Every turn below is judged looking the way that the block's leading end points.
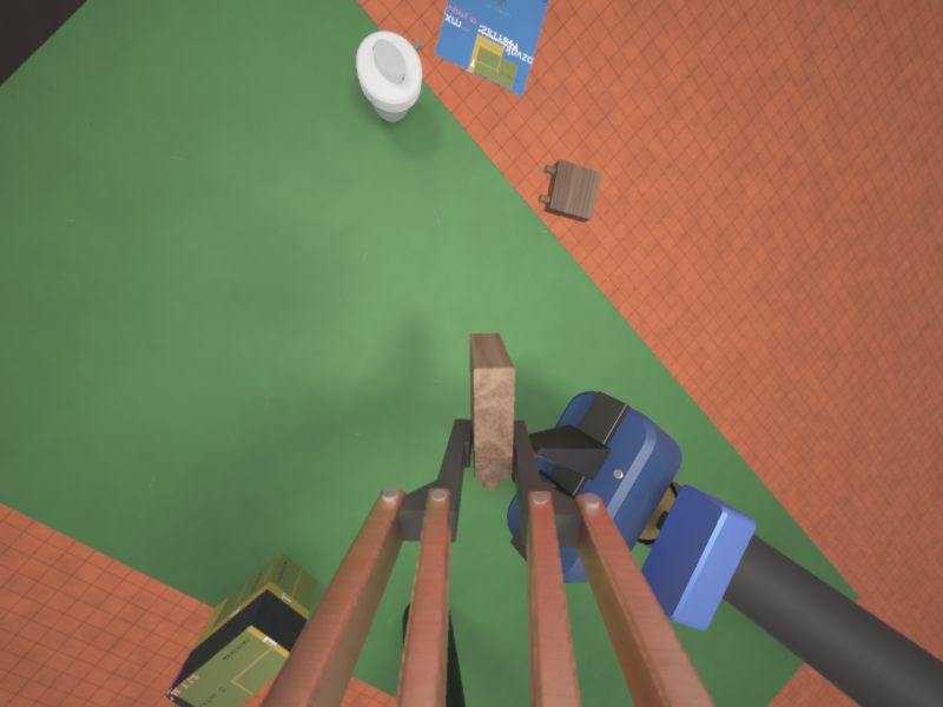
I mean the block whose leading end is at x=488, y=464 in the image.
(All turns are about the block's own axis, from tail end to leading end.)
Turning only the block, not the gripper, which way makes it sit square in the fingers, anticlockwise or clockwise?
clockwise
